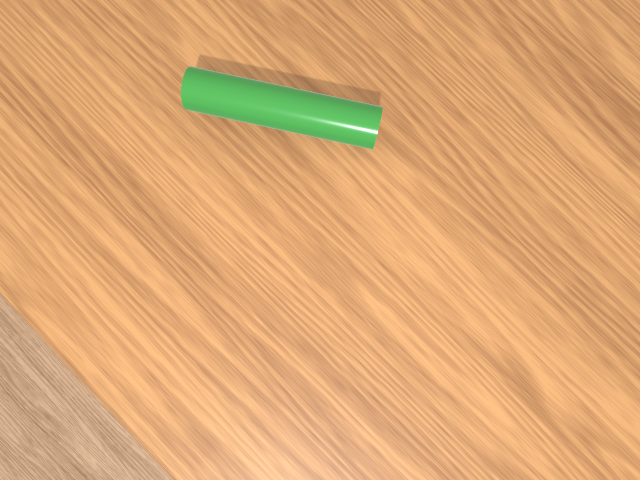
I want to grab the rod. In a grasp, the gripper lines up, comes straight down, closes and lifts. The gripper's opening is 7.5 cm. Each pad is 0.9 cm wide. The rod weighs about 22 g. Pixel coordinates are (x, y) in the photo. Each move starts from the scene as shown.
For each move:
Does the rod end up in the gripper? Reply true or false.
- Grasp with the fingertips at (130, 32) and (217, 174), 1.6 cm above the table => false
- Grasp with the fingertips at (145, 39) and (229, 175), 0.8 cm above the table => false
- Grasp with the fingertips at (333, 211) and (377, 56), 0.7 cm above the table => true
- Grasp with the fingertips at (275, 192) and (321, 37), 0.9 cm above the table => true
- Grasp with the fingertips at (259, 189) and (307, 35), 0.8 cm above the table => true
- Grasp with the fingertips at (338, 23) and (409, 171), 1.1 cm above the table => false
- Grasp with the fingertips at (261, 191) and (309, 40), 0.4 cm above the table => true
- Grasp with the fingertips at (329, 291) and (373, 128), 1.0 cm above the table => false
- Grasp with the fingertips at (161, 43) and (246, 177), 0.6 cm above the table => false
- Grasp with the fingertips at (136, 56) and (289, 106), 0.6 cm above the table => false
